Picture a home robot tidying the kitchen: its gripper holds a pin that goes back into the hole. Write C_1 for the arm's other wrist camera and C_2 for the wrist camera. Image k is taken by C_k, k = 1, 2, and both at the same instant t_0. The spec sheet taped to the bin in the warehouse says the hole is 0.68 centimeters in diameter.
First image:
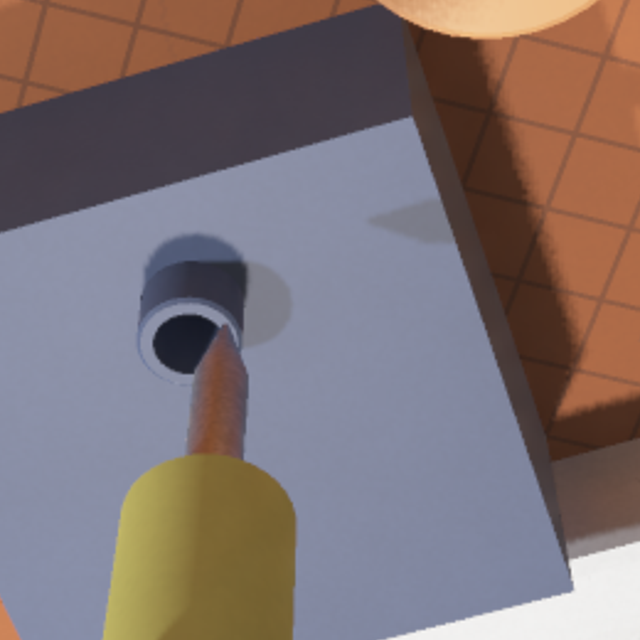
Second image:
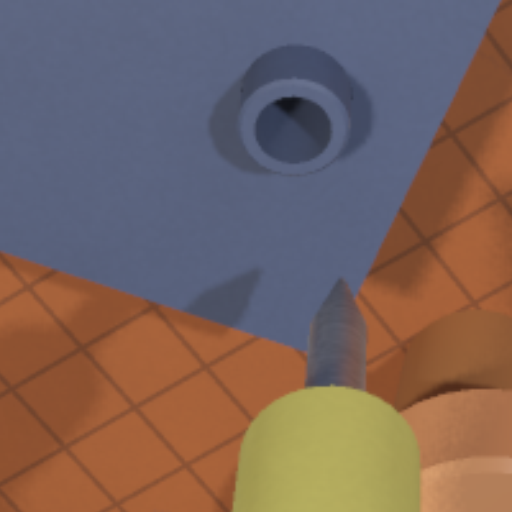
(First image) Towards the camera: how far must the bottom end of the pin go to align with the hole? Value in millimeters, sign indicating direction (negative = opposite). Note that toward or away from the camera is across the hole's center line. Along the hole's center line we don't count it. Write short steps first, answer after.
The first image: leading end at (225, 326), hole at (189, 344)
The second image: leading end at (341, 281), hole at (293, 130)
Let g be the gap along the axis, d the offset away from the first image's camera, and s the offset to the right in the first image
s ≈ 3.2 mm
In the first image it looks -1.7 mm out along the axis: 0.59 g + 0.81 d - 0.01 s = -1.7
In the second image it looks 12.2 mm out along the axis: 0.53 g - 0.54 d + 0.66 s = 12.2
Solving: g = 9.7 mm, d = -9.1 mm
Answer: -9.1
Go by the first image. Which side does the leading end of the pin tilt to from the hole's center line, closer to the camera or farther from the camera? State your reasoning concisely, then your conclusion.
If it were straight, the pin would be seen about 36° from end-on
It's seen about 38° from end-on
Its rear end leans 38 - 36 = 2° farther from the camera, so its leading end points closer to the camera
Answer: Closer
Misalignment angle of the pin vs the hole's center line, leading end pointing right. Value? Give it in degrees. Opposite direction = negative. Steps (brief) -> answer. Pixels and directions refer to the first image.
Leading end at (225, 326)
30 mm back along its center line: (203, 585)
If it were straight, that would be at (214, 572)
The difference has a component of 10.2 px left
At about 13.74 px/mm, that's 10.2 / 13.74 = 0.7 mm
Its rear end leans asin(0.7 / 30) = 1° that way, so its leading end points right
Answer: +1
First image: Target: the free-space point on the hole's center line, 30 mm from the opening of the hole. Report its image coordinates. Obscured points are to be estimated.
(172, 574)
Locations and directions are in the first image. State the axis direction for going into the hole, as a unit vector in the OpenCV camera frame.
[-0.02, -0.39, 0.92]
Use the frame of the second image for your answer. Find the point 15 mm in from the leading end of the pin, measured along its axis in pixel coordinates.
(334, 390)
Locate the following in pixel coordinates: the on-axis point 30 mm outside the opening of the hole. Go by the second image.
(274, 348)
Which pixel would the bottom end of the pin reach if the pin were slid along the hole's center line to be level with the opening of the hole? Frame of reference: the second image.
(344, 214)
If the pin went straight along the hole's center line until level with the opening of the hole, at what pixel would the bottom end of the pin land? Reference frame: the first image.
(228, 262)
